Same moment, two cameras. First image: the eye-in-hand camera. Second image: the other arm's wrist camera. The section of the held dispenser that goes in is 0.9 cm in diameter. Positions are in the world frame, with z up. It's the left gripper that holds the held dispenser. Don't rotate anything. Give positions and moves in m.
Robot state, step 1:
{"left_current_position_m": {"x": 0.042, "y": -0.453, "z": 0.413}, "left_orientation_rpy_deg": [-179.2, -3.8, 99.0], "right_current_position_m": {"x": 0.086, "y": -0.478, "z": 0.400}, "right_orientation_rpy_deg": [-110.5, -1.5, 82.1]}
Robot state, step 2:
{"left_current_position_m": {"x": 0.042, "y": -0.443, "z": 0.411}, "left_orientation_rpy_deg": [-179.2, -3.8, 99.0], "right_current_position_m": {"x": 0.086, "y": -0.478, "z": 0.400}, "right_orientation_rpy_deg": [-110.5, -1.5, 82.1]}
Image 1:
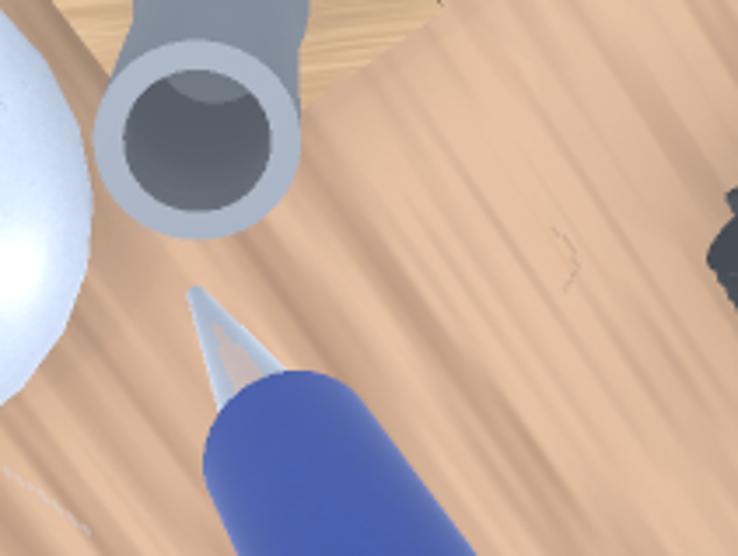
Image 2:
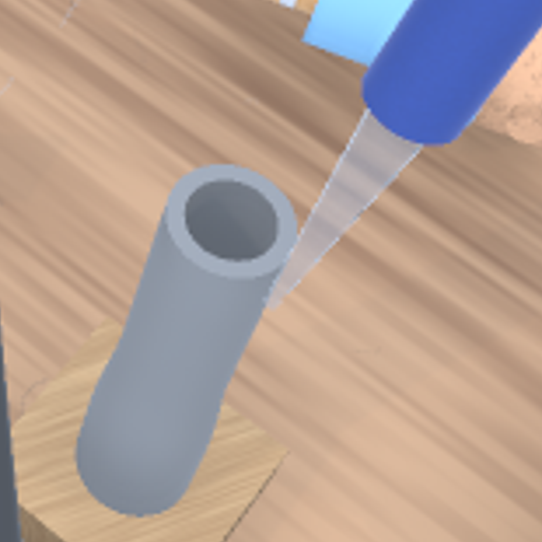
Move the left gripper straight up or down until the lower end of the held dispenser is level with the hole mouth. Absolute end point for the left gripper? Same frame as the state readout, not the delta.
{"x": 0.042, "y": -0.443, "z": 0.410}
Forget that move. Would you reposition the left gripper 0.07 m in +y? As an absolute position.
{"x": 0.042, "y": -0.373, "z": 0.411}
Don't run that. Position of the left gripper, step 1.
{"x": 0.042, "y": -0.453, "z": 0.413}
